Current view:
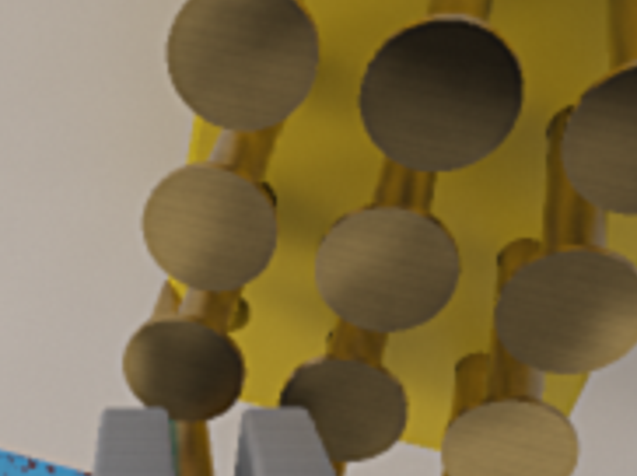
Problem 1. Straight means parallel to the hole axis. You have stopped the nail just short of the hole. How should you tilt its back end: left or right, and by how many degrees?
Left, 18°
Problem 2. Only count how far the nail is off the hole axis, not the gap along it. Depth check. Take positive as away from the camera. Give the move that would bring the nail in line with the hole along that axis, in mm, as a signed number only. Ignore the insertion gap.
+5.1
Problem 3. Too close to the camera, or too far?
Too close.
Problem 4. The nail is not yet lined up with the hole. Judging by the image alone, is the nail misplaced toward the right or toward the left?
Toward the left
